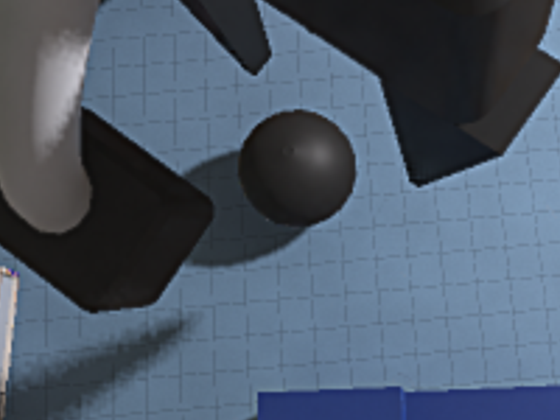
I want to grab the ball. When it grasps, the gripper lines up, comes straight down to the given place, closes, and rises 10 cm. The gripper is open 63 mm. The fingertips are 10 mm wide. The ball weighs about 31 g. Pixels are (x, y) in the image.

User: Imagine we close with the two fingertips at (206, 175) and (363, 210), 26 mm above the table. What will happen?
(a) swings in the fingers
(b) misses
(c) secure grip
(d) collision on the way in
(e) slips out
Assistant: c
